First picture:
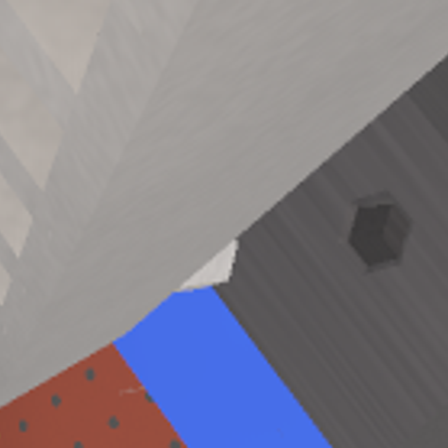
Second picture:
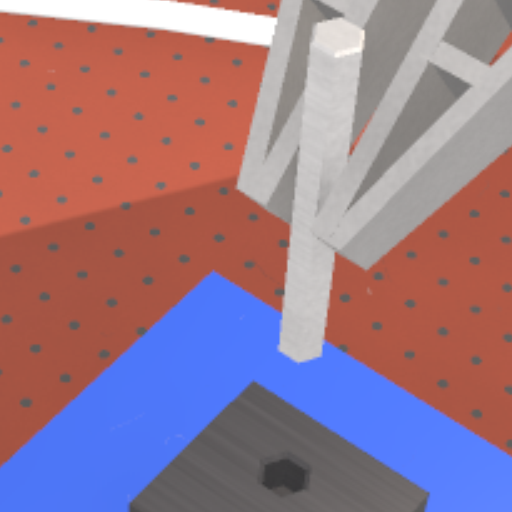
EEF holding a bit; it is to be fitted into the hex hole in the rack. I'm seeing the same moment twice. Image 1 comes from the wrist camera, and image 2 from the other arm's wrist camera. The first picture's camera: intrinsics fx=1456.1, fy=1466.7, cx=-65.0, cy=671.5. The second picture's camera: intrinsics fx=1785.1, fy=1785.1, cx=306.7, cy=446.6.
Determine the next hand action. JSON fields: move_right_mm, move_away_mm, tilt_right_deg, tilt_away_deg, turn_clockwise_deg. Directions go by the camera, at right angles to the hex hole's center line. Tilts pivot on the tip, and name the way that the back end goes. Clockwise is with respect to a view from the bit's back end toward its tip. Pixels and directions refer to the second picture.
{"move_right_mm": -0.1, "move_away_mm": 0.0, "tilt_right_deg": 0, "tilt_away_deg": 0, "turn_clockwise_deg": 0}
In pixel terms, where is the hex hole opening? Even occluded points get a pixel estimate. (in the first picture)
(374, 232)
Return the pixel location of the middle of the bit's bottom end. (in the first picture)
(209, 252)
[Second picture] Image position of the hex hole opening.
(284, 474)
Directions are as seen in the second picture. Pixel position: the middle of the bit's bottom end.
(301, 345)
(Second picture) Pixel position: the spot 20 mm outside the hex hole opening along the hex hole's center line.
(295, 381)
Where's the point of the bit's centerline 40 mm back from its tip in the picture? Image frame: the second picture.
(330, 97)
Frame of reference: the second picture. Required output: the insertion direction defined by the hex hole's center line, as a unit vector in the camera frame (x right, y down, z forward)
[-0.08, 0.59, 0.81]
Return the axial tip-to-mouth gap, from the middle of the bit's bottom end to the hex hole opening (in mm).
27 mm
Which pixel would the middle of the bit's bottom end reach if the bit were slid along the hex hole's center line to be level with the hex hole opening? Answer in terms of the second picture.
(285, 474)
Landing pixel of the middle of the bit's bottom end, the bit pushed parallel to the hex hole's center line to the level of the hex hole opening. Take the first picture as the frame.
(375, 233)
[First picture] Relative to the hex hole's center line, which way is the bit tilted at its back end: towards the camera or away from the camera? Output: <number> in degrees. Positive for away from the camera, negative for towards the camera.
0.2
